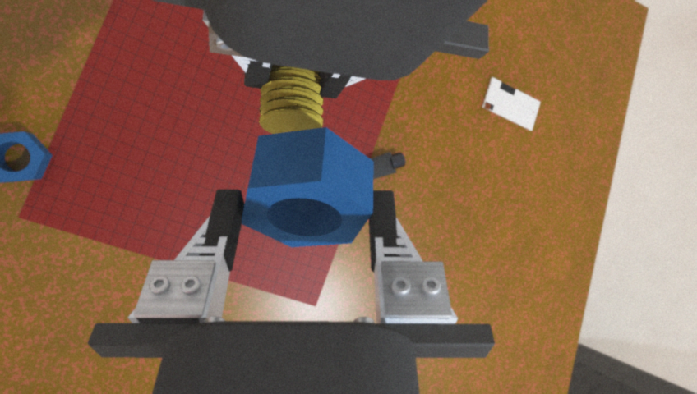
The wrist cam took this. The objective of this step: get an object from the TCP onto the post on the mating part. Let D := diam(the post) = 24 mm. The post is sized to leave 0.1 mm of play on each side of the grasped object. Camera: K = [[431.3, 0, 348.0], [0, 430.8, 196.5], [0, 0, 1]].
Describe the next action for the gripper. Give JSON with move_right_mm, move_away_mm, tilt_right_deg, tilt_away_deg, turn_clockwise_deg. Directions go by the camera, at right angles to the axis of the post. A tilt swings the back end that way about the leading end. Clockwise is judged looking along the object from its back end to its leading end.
{"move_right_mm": -7.2, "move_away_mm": 6.4, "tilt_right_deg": 4, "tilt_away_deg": 19, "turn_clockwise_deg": 0}
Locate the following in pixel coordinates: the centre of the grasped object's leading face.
(310, 167)
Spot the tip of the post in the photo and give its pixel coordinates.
(291, 126)
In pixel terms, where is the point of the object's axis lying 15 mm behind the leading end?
(306, 204)
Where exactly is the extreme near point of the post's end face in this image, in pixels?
(290, 114)
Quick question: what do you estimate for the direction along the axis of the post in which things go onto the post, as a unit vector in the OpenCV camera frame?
[0.00, -0.97, 0.23]
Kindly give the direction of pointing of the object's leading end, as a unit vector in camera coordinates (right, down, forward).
[0.04, -0.84, 0.54]
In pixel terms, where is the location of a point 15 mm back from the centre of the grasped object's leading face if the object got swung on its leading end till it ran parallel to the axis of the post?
(309, 210)
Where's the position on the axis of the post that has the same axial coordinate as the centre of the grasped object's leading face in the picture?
(289, 172)
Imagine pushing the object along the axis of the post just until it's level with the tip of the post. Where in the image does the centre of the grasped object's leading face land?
(311, 120)
